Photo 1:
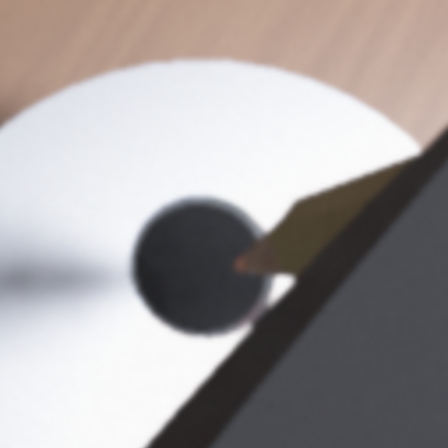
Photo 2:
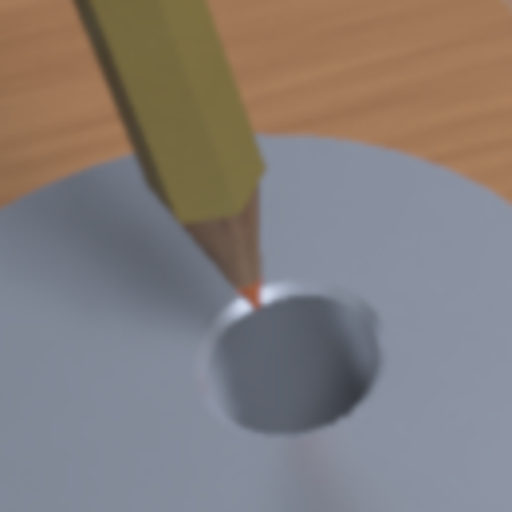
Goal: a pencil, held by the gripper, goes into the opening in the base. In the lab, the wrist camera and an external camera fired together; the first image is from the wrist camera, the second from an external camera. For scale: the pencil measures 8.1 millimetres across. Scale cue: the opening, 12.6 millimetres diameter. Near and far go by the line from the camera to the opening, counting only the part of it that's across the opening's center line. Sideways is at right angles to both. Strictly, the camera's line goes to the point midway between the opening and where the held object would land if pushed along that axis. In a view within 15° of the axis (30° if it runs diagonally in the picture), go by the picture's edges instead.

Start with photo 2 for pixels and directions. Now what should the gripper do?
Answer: It's lined up and straight, so push it straight in.
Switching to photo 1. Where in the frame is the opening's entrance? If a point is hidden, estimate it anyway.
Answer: (205, 266)
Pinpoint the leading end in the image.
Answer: (239, 266)
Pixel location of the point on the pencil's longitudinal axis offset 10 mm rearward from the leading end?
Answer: (289, 249)
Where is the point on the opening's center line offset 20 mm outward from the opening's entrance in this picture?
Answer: (303, 231)
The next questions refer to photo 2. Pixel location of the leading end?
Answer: (255, 304)
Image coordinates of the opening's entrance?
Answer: (291, 358)
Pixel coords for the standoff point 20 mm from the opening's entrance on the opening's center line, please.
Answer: (228, 185)
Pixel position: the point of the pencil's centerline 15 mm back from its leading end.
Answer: (205, 172)
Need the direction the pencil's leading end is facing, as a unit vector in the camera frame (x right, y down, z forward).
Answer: [0.05, 0.53, 0.85]
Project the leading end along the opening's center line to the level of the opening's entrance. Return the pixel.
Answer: (278, 367)
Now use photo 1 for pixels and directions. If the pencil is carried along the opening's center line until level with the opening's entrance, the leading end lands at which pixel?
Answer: (204, 278)
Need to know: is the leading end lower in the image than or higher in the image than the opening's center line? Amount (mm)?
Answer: lower, 1 mm
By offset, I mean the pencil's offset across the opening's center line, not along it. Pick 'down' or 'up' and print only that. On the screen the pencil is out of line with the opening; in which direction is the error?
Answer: down
